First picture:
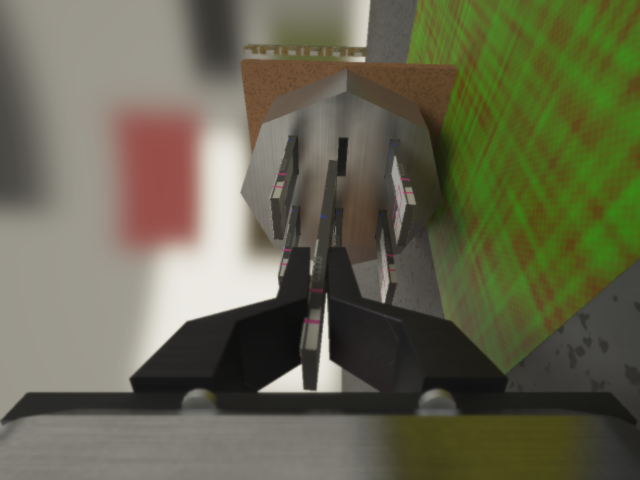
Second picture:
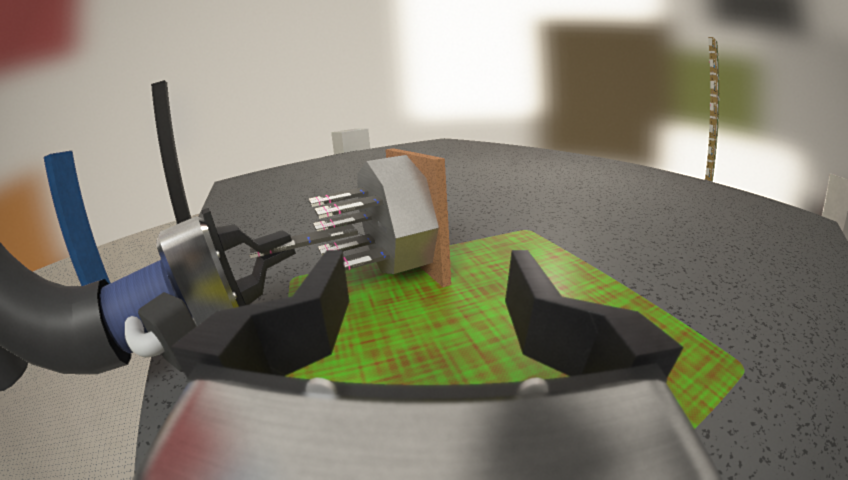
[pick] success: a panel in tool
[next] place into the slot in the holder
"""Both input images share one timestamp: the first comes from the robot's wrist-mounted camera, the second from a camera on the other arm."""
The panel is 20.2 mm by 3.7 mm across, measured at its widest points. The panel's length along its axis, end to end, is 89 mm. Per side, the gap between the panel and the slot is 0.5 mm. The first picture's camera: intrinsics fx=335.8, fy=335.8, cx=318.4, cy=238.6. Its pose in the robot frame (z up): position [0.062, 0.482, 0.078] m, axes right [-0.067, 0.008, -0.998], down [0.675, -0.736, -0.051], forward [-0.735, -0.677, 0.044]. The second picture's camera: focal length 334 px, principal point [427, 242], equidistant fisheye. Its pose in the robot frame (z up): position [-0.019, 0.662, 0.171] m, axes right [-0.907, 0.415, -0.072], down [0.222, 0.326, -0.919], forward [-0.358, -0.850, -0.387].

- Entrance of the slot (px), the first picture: [342, 157]
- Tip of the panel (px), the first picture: [332, 180]
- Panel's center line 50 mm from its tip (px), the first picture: [323, 259]
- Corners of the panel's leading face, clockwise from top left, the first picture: [329, 159], [337, 160], [336, 200], [328, 199]
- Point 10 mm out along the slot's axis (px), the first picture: [342, 167]
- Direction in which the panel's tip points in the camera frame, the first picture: [0.10, -0.65, 0.76]
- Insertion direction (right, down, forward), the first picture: [0.07, -0.65, 0.76]
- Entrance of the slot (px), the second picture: [382, 226]
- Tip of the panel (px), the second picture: [354, 229]
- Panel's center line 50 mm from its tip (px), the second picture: [296, 241]
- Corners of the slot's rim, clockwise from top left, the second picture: [378, 221], [386, 227], [386, 232], [378, 226]
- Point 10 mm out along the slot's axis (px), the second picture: [371, 229]
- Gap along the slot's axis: 24.4 mm
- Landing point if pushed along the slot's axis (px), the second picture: [382, 222]
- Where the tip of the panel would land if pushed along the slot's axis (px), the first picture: [334, 155]

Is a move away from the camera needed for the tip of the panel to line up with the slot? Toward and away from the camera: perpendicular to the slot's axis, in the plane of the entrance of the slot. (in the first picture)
Yes

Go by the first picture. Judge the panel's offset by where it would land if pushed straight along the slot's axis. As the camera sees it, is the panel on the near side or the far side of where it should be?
the near side

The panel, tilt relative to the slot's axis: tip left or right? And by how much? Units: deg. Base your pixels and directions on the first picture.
Right, 1.7 degrees

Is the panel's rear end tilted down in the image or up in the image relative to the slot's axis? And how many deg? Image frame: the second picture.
Up, 1.7 degrees

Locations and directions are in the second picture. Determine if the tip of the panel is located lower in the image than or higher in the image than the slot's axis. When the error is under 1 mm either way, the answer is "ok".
Higher

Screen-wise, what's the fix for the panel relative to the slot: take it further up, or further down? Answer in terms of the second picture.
Take it further down on the screen.

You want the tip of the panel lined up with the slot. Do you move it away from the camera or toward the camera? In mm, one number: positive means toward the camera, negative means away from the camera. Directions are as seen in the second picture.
-2.3
